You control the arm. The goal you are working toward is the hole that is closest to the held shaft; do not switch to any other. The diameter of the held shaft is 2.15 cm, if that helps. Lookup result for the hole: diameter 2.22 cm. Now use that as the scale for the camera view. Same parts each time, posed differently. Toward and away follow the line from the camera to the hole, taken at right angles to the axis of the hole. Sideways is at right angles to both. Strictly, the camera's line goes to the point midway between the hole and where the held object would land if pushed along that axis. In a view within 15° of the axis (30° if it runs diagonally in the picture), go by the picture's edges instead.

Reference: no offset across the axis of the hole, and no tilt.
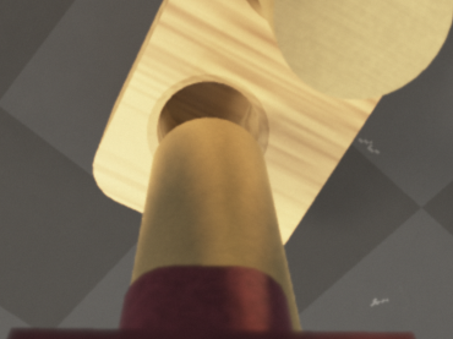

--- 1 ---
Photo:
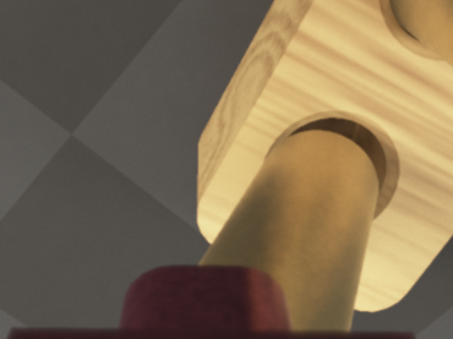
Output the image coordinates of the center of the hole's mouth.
(329,177)
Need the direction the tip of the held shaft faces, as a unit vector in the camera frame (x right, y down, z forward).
[0.30, -0.44, 0.85]
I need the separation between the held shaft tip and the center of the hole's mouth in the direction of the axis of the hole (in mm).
4.2 mm

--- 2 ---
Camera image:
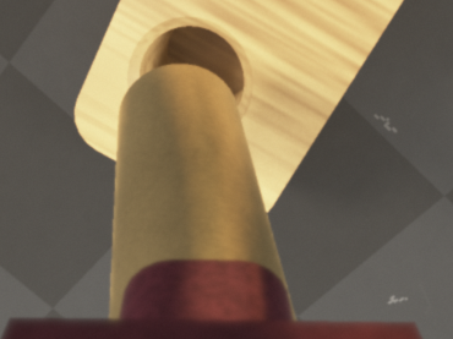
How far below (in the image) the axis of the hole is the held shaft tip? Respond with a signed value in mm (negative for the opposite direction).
2.2
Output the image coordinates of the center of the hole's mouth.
(189,83)
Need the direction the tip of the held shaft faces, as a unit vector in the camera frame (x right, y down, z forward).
[-0.08, -0.59, 0.80]
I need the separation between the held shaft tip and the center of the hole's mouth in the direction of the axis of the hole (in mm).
20.7 mm
